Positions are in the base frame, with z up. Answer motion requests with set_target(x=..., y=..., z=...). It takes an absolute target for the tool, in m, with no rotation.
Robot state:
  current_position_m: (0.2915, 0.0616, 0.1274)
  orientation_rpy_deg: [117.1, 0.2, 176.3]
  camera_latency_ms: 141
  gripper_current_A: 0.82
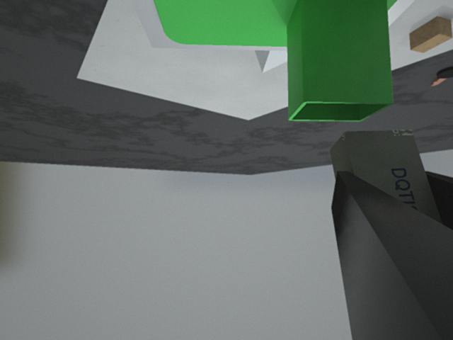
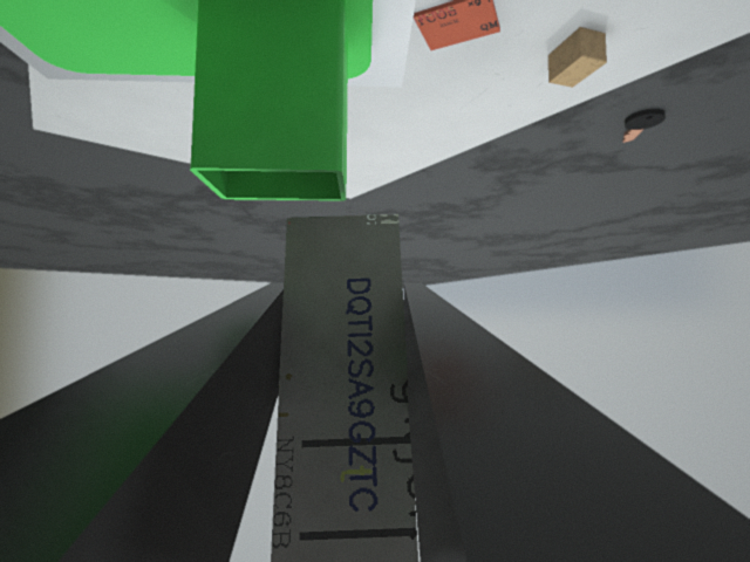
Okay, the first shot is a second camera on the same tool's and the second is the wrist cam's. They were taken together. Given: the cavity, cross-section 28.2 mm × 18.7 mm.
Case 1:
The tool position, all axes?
(0.2915, 0.0616, 0.1274)

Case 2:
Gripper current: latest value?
0.82 A

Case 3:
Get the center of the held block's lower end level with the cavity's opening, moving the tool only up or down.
set_target(x=0.2915, y=0.0616, z=0.1187)
